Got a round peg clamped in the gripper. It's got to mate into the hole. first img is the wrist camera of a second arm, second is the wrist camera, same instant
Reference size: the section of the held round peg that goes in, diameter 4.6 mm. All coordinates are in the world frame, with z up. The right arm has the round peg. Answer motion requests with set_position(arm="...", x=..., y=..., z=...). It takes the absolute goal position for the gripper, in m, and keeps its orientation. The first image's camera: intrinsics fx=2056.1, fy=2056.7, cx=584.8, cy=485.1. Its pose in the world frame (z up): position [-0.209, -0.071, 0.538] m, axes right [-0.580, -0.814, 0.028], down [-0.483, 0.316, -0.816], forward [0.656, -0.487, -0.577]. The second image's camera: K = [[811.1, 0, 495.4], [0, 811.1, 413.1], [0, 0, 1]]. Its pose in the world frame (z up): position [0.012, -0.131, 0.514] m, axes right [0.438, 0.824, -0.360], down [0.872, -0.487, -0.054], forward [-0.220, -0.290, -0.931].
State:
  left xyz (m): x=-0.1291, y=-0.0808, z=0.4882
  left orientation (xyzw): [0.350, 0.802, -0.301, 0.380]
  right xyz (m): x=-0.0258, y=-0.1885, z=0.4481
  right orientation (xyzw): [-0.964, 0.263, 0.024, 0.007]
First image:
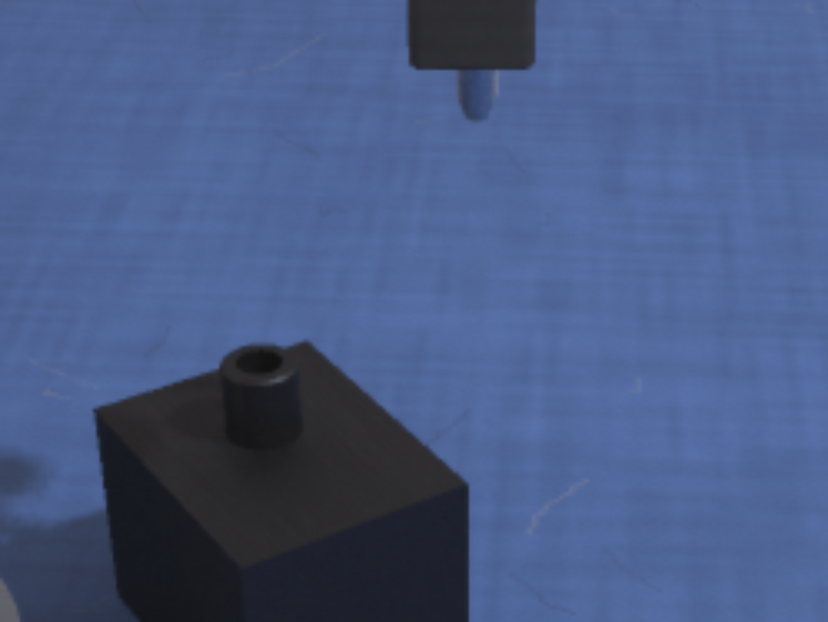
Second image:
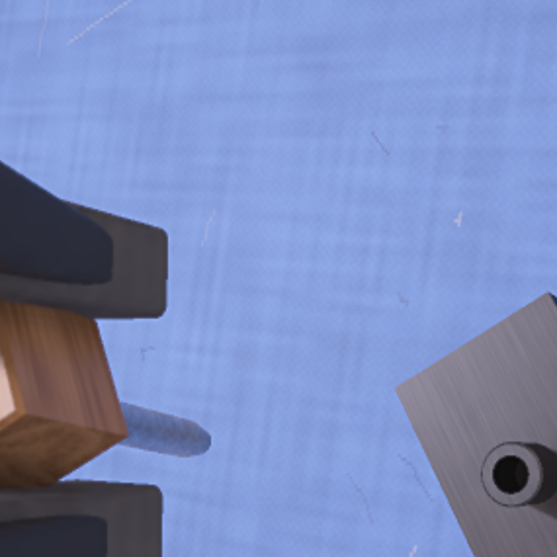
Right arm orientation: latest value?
[-0.964, 0.263, 0.024, 0.007]

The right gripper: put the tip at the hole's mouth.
set_position(arm="right", x=-0.0091, y=-0.1663, z=0.4128)
